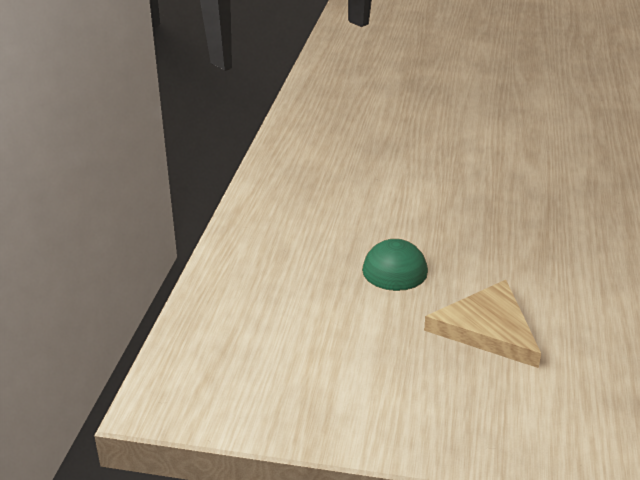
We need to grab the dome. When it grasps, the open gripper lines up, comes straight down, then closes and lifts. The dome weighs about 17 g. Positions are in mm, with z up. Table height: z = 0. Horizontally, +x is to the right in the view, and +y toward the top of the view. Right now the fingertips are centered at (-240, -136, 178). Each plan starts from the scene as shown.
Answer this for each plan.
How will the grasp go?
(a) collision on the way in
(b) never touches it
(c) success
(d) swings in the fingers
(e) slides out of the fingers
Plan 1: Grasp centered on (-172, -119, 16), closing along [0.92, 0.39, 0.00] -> e
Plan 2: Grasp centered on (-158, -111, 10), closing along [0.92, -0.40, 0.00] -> e
